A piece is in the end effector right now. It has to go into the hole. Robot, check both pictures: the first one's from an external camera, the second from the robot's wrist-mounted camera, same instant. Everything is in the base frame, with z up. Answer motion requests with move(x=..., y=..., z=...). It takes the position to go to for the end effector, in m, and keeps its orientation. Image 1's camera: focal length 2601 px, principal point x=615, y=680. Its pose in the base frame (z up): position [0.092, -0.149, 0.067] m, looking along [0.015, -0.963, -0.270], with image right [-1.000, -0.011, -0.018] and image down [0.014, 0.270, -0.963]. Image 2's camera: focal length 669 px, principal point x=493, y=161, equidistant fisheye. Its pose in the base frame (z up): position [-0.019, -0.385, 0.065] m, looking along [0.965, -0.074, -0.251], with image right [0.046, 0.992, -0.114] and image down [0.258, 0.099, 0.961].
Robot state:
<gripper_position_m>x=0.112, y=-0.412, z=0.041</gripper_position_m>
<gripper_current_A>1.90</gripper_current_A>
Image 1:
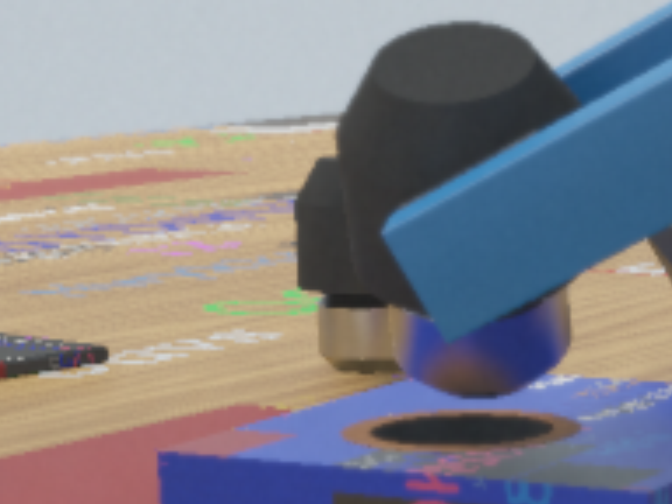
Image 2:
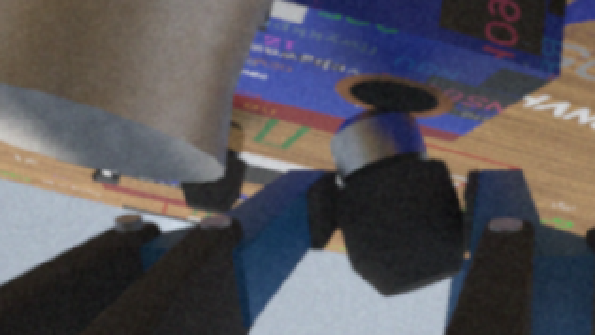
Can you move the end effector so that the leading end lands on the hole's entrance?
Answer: move(x=0.114, y=-0.408, z=0.035)
